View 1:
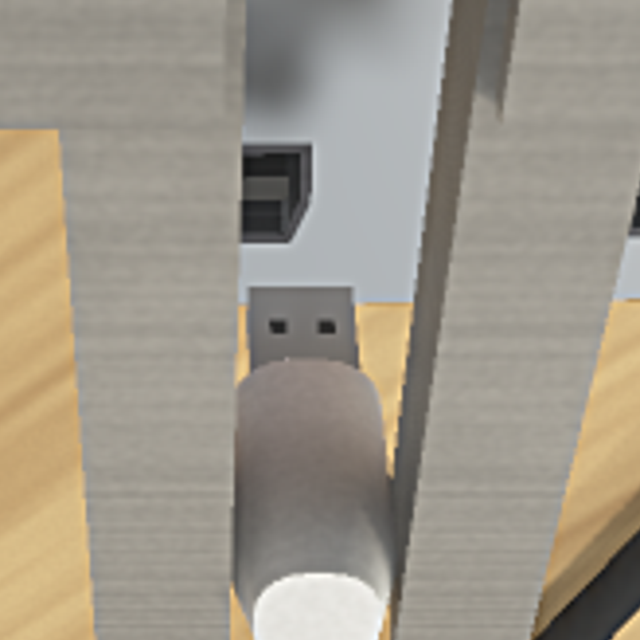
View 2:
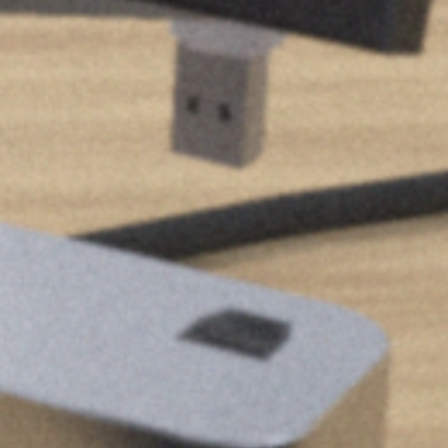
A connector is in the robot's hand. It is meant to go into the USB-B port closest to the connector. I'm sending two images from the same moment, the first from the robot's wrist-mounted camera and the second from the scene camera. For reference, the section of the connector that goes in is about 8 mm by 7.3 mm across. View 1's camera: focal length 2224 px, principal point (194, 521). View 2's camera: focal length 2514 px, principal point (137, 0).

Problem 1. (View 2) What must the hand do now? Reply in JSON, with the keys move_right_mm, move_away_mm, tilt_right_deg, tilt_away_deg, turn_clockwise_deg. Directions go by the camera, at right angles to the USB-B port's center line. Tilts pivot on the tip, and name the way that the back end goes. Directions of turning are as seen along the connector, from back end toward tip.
{"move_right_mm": 2.4, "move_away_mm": -1.4, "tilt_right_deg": -1, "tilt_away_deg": 1, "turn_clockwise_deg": 0}
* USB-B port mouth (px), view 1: (250, 194)
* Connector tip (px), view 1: (298, 324)
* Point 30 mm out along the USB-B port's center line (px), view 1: (269, 407)
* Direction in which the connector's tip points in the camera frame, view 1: [0.00, -0.63, 0.77]
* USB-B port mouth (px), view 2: (240, 332)
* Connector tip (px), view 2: (222, 151)
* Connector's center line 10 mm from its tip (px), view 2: (228, 56)
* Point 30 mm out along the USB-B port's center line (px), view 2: (250, 51)
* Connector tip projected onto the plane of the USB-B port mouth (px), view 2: (216, 325)
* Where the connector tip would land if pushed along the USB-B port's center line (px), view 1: (284, 195)
